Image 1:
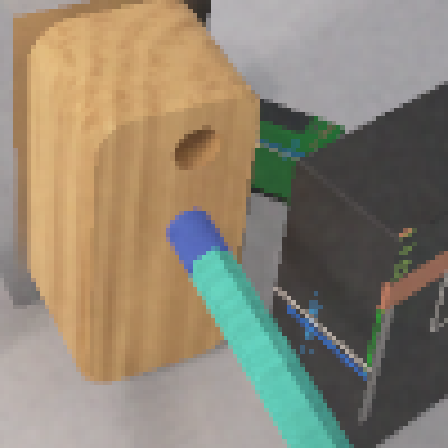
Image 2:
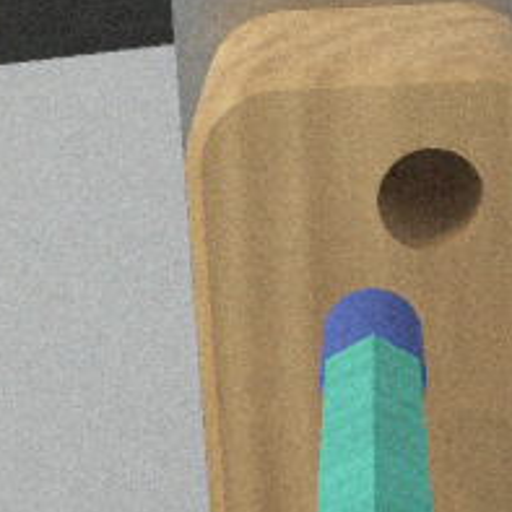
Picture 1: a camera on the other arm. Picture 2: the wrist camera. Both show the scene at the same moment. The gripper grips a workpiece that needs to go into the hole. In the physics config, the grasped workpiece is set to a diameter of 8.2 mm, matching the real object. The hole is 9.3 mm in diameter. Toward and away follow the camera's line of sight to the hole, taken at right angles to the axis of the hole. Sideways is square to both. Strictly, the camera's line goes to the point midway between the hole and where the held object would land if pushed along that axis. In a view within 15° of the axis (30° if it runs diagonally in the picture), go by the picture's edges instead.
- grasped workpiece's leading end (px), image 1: [185, 223]
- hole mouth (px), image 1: [197, 149]
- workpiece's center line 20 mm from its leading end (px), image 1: [234, 304]
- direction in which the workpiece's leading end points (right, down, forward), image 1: [-0.40, -0.60, 0.70]
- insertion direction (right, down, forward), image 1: [-0.42, -0.59, 0.70]
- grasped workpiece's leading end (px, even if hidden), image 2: [372, 331]
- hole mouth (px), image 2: [431, 200]
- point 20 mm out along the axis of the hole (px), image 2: [448, 278]
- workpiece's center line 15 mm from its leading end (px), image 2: [373, 408]
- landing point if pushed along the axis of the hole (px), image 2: [369, 294]
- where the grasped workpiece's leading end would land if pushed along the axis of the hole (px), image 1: [165, 191]

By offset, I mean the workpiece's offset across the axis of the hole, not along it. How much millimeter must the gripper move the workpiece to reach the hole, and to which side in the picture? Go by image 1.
8.9 mm to the right

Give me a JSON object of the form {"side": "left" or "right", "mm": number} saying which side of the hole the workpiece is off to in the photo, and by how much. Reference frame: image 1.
{"side": "left", "mm": 8.9}

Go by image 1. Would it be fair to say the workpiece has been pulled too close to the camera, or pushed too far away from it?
pushed

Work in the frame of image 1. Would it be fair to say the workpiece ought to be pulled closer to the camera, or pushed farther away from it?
pulled

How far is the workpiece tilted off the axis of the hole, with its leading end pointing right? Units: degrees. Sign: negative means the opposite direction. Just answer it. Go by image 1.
1

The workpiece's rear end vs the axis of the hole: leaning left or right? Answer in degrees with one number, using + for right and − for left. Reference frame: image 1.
-1

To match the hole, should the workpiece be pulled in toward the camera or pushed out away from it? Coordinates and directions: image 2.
Pulled in

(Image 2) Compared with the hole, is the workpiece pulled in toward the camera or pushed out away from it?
Pushed out
